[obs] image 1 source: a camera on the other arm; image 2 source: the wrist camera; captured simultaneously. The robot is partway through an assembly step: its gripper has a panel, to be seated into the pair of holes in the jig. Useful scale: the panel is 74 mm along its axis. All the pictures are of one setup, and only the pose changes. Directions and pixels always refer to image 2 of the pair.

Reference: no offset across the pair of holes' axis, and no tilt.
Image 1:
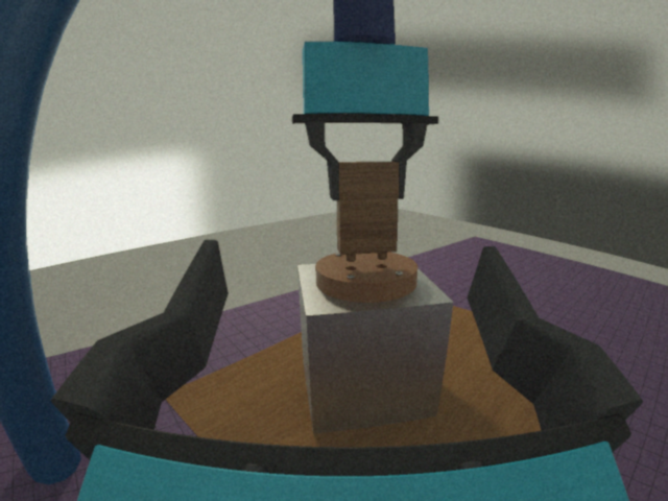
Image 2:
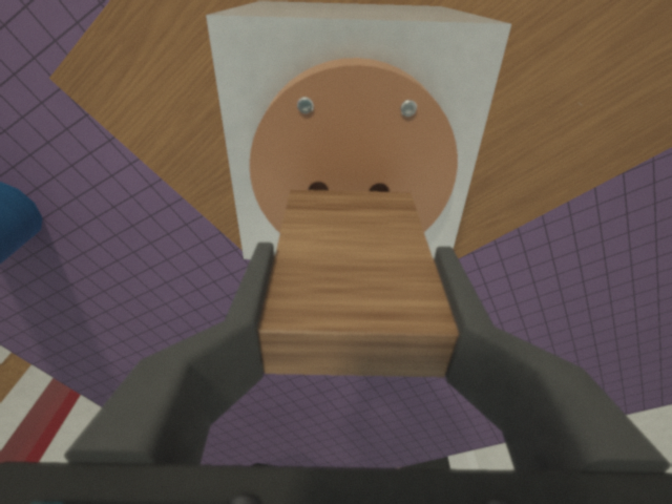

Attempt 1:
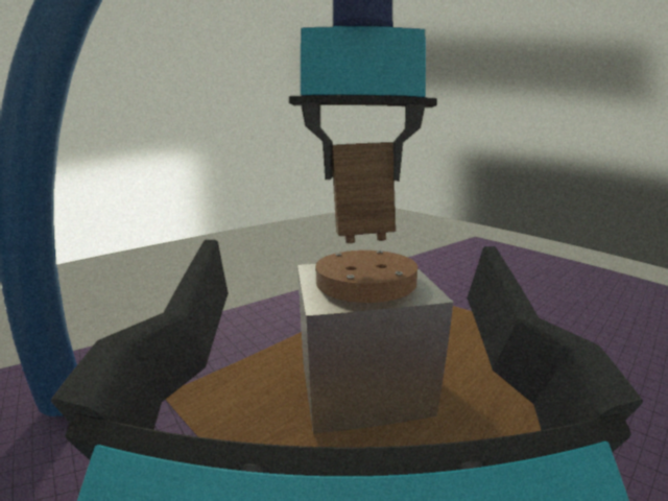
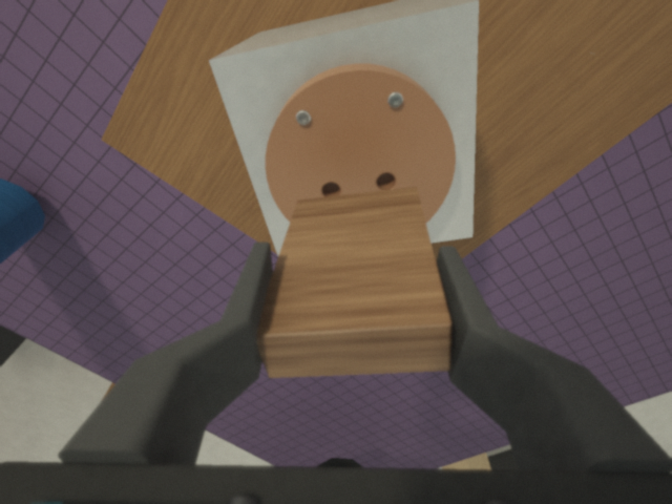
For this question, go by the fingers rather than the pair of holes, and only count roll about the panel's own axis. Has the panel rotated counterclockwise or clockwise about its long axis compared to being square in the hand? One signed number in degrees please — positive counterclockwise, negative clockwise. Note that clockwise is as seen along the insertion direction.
11

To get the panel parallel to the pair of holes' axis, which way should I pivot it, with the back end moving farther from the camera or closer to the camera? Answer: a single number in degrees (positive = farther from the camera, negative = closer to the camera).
1

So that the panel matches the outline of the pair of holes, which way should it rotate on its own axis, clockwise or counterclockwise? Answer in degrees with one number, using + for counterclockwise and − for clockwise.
2

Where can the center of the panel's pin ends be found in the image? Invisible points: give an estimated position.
[358, 202]

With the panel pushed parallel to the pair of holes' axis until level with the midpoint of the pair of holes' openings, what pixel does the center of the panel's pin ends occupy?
[357, 180]

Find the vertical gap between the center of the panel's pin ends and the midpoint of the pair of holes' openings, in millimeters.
20

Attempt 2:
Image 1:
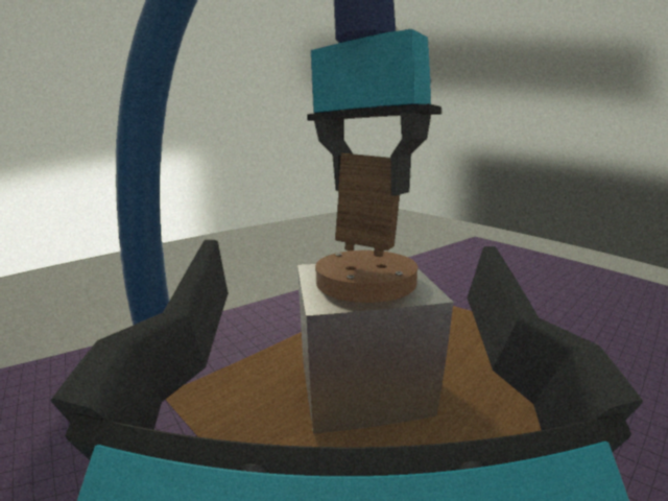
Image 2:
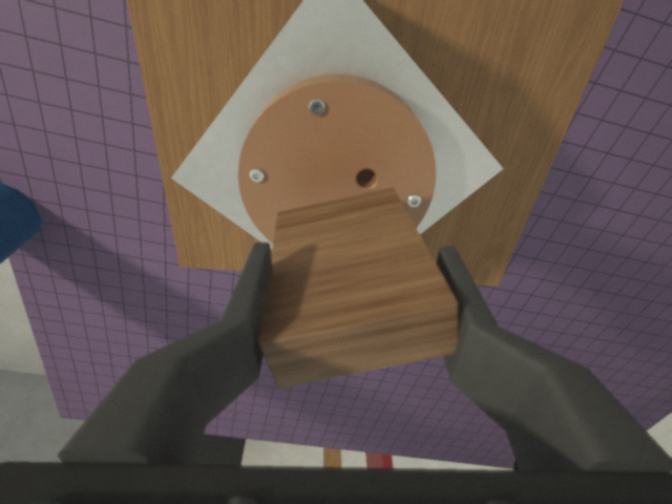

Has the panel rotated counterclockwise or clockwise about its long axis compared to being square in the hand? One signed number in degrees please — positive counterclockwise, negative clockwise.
13

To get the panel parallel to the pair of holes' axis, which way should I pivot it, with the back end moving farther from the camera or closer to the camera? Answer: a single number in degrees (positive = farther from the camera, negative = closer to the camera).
4

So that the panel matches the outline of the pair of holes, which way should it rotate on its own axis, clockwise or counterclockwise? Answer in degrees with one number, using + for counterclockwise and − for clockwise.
35

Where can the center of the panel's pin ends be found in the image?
[337, 209]

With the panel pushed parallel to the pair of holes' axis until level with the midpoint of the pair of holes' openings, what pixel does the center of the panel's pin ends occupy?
[337, 197]

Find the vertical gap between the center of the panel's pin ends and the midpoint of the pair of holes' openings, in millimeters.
11
